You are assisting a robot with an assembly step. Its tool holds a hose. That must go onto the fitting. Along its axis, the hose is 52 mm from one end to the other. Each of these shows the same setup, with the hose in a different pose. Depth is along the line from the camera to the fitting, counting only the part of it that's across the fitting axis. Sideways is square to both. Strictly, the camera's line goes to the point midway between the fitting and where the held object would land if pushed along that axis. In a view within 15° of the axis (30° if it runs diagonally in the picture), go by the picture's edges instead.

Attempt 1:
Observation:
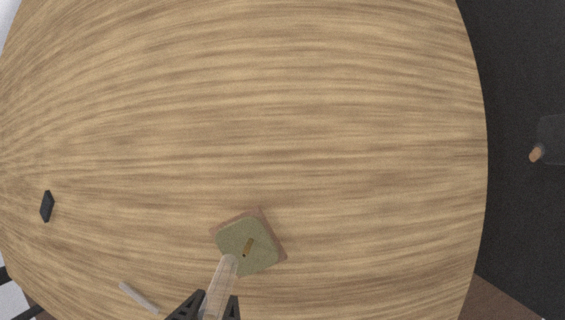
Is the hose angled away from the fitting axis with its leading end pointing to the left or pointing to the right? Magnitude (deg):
left, 5°
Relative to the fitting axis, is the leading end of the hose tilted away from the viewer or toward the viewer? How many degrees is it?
away, 4°

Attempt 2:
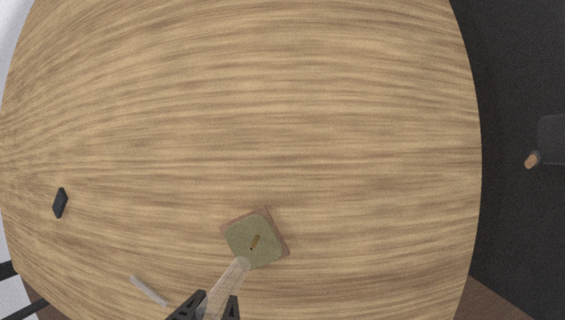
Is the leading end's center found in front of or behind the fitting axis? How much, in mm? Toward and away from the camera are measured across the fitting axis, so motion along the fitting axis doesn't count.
in front, 2 mm
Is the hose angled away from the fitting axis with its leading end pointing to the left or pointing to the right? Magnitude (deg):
right, 3°
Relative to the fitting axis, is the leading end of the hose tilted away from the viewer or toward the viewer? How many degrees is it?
away, 1°

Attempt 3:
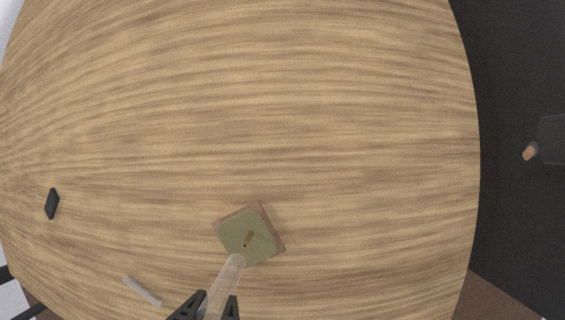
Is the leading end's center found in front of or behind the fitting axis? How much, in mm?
0 mm
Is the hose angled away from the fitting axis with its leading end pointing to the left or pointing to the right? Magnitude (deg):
0°
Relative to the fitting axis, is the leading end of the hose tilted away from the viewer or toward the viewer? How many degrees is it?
0°

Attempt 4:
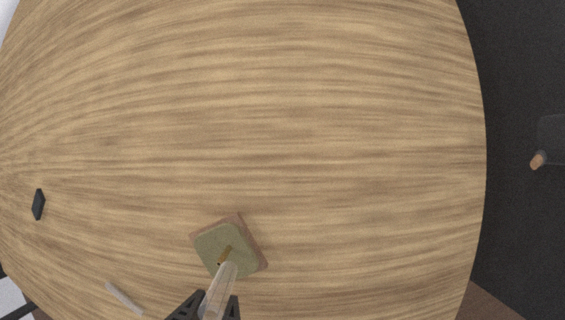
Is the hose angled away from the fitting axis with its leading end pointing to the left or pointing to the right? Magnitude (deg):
left, 2°
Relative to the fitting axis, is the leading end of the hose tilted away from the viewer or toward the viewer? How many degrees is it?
away, 11°

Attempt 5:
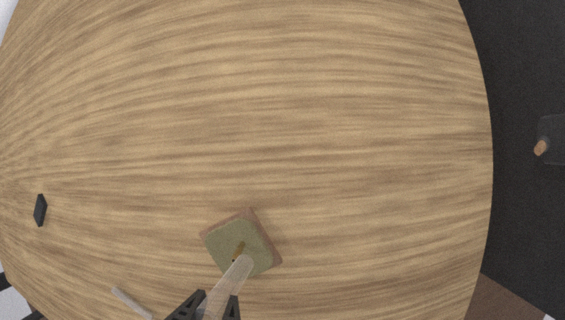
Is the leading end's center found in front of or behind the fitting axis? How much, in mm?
in front, 3 mm
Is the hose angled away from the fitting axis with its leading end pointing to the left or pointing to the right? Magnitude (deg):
right, 6°

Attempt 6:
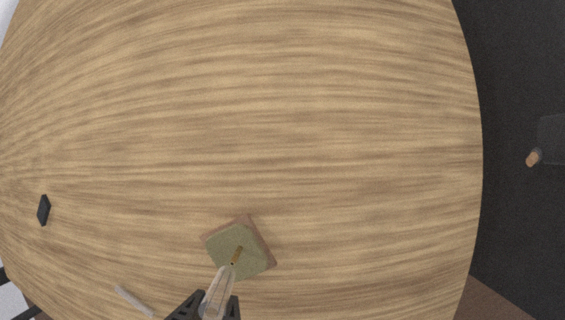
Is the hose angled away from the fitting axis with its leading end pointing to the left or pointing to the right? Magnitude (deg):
left, 2°
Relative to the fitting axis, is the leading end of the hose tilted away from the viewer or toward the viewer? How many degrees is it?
away, 16°
